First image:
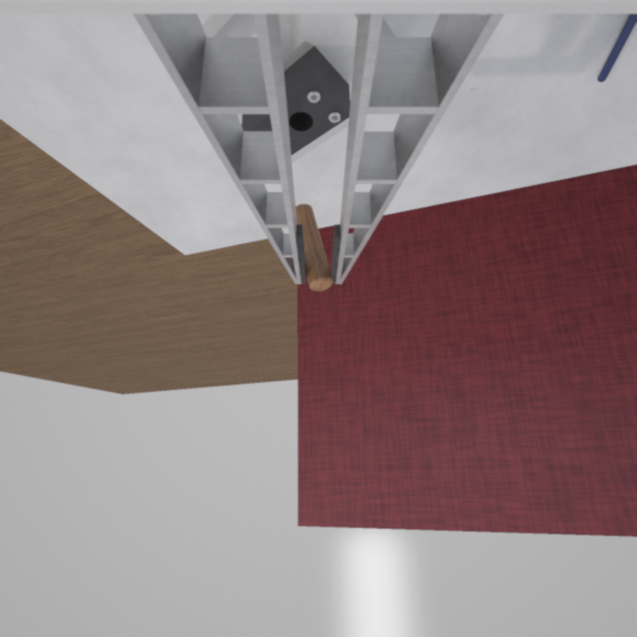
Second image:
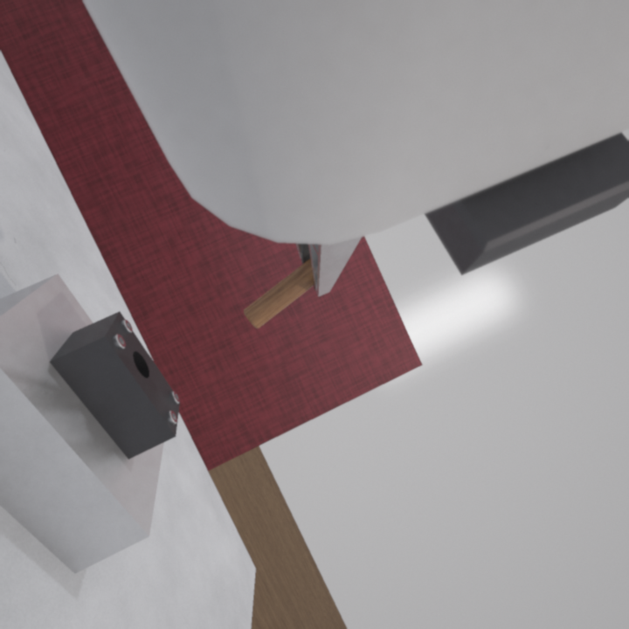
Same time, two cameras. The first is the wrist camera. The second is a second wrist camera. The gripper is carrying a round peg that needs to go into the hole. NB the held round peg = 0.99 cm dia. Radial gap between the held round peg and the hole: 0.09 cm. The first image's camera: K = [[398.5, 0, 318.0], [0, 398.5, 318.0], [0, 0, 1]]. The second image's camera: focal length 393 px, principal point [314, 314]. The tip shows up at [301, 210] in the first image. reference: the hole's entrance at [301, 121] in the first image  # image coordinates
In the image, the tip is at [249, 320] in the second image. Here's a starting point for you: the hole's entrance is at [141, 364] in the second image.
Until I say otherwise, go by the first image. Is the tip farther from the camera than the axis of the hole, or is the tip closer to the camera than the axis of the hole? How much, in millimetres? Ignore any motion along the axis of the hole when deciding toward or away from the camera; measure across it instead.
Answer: 6 mm farther

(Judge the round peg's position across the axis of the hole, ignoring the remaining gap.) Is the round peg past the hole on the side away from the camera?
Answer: Yes

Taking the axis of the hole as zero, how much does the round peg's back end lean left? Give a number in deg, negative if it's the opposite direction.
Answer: -11

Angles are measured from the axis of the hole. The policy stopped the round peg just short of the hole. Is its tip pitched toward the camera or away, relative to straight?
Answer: Its tip is pitched away from the camera.

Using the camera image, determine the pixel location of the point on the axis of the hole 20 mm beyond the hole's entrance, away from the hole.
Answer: [301, 155]

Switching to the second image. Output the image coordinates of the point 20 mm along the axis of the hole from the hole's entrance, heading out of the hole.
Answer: [188, 342]

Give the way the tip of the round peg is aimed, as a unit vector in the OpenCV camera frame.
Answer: [-0.79, 0.61, -0.04]

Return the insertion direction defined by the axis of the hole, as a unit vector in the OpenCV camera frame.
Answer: [-0.90, 0.42, -0.08]

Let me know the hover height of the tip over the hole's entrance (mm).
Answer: 46

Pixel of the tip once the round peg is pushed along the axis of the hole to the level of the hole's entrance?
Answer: [148, 367]

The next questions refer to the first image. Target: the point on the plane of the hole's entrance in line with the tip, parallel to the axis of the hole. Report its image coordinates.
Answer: [301, 131]

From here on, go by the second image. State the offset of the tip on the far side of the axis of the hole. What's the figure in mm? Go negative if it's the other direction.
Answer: 6
